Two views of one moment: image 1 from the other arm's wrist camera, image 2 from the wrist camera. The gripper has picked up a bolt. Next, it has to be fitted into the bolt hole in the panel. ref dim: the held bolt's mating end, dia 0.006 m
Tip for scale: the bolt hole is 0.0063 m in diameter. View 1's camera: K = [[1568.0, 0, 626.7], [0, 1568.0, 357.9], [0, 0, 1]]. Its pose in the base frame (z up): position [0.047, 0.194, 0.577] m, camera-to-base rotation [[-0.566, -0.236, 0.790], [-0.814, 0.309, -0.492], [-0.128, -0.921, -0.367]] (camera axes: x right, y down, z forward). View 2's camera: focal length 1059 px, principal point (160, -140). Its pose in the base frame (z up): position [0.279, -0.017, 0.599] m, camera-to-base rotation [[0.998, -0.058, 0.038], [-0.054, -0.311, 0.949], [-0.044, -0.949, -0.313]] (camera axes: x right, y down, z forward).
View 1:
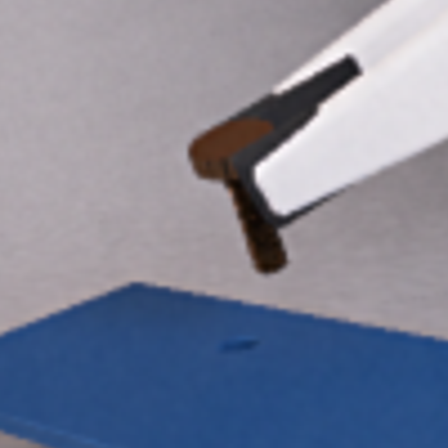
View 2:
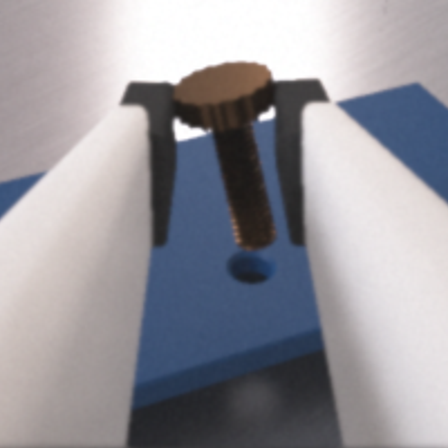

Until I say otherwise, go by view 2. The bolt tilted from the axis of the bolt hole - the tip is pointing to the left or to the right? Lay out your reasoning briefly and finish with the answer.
Tip at (256, 239)
20 mm back along its center line: (227, 108)
If it were straight, that would be at (254, 115)
The difference has a component of 27.4 px to the left
At about 7.39 px/mm, that's 27.4 / 7.39 = 3.7 mm
Its top leans asin(3.7 / 20) = 11° that way, so its tip points to the right
So: Right

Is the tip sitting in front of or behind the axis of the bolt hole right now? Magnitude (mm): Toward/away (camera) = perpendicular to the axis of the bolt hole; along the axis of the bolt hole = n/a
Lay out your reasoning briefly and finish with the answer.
View 2: tip at (256, 239), bolt hole at (251, 266)
View 1: tip at (272, 266), bolt hole at (239, 343)
Let g be the gap along the axis, d the offset away from view 2's camera, and s the offset to the right in view 2
s ≈ 0.9 mm
In view 2 it looks 3.5 mm out along the axis: 0.77 g + 0.63 d = 3.5
In view 1 it looks 8.2 mm across the axis (right is positive): -0.98 d - 0.18 s = 8.2
Solving: g = 11.5 mm, d = -8.5 mm
So: In front, 8.5 mm

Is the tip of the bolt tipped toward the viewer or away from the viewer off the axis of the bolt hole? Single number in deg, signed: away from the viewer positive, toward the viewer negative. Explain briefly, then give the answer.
If it were straight, the bolt would be seen about 52° from end-on
It's seen about 60° from end-on
Its top leans 60 - 52 = 8° away from the viewer, so its tip points toward the viewer
So: -8

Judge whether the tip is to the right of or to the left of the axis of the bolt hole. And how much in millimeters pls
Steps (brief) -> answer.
Tip at (256, 239), bolt hole at (251, 266)
Gap along the axis ≈ 11.5 mm
Pushed straight in, it lands at (258, 306)
Its miss has a component of 6.2 px to the right
Scale that way ≈ 6.8 px/mm
Offset = 6.2 / 6.8 = 0.9 mm
So: Right, 0.9 mm
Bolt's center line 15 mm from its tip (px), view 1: (247, 188)
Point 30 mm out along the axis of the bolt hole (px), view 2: (247, 92)
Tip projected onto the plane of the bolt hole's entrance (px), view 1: (286, 328)

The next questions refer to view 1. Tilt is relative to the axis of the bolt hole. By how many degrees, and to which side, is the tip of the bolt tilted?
5° to the right

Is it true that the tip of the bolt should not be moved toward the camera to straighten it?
No
